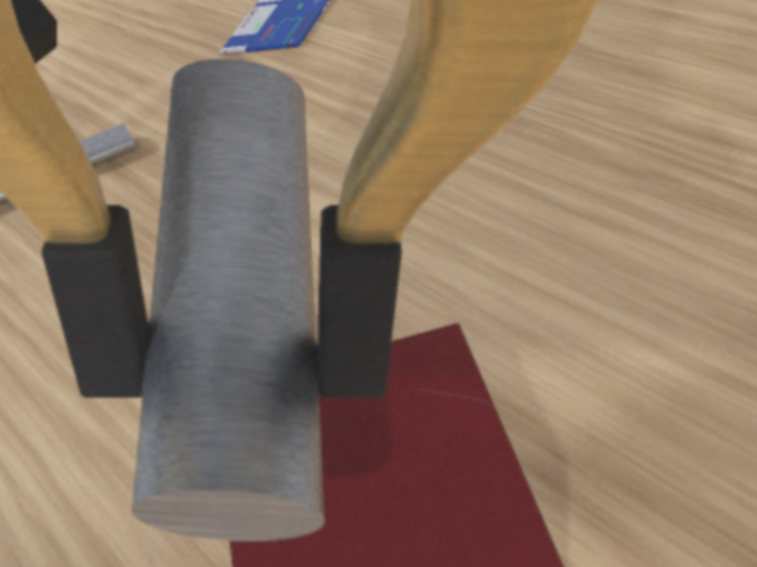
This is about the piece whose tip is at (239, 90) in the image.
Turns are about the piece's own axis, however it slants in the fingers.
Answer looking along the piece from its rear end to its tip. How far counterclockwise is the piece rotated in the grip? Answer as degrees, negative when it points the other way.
-9
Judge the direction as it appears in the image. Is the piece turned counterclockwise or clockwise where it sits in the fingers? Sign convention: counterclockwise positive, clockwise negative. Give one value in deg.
-9
